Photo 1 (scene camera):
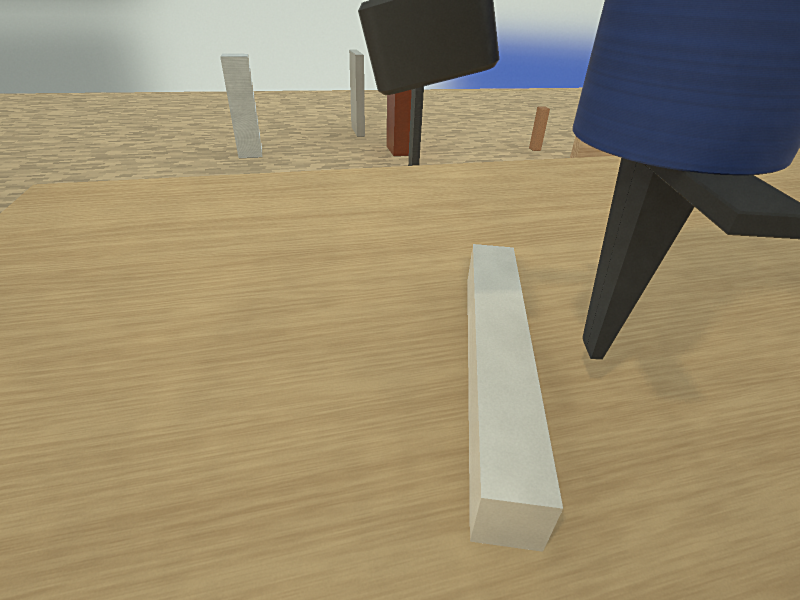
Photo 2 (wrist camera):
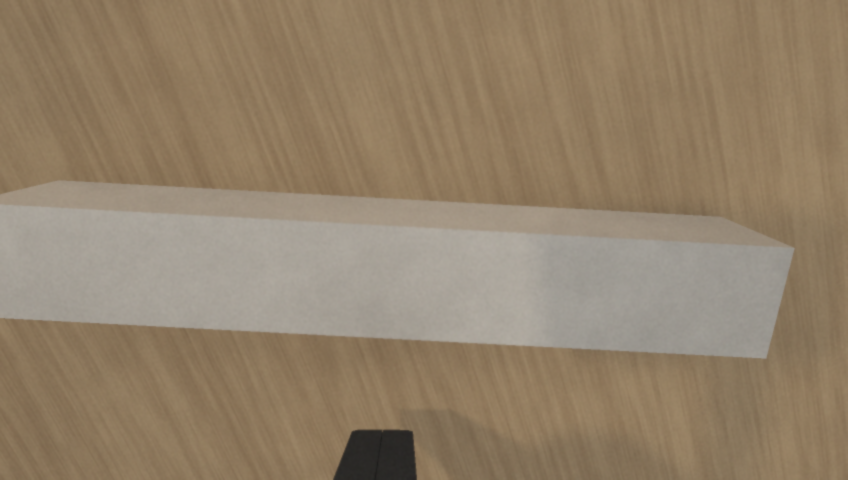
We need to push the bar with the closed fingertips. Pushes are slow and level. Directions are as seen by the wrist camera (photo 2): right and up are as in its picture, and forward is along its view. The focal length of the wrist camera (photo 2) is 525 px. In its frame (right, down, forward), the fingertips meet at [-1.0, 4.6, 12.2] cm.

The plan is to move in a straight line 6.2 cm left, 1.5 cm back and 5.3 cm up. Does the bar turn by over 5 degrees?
Yes.

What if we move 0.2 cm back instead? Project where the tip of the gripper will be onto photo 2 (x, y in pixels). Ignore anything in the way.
[382, 439]

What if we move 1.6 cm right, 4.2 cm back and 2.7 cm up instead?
[467, 363]
